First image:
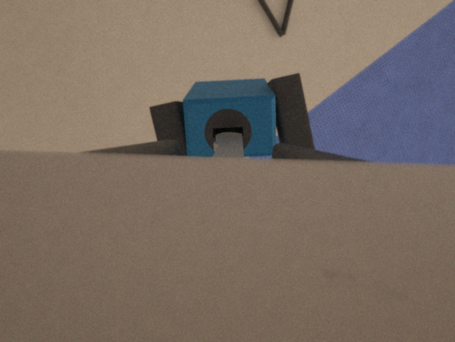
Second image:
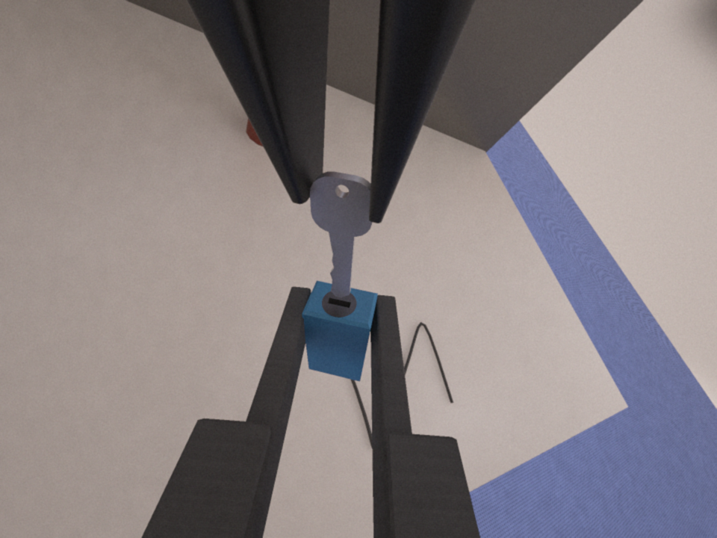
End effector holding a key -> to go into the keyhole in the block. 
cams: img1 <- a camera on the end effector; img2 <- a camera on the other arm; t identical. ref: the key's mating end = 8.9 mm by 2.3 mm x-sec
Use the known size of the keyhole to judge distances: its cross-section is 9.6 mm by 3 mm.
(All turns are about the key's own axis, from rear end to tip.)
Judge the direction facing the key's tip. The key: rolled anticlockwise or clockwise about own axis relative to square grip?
clockwise
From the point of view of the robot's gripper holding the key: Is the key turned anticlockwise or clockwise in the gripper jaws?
anticlockwise
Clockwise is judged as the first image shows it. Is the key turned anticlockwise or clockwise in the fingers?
anticlockwise
